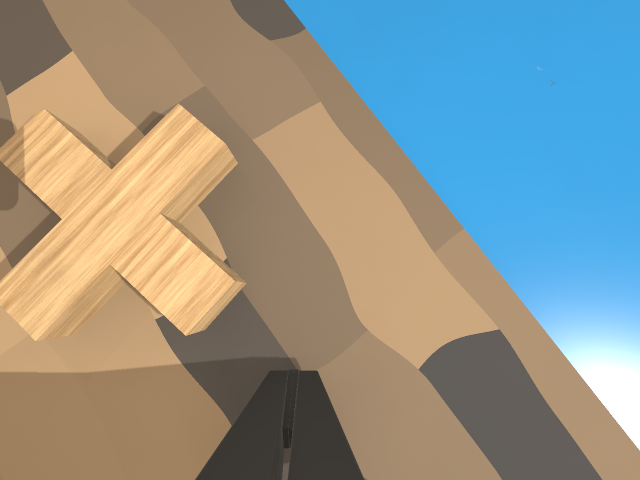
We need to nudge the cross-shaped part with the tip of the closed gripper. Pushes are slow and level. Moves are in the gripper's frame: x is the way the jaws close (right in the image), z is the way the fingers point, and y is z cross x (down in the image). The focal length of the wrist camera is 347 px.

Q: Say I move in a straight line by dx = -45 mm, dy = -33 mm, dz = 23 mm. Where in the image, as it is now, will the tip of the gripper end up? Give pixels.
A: (185, 273)

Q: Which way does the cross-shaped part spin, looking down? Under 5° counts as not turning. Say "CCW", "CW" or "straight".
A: straight
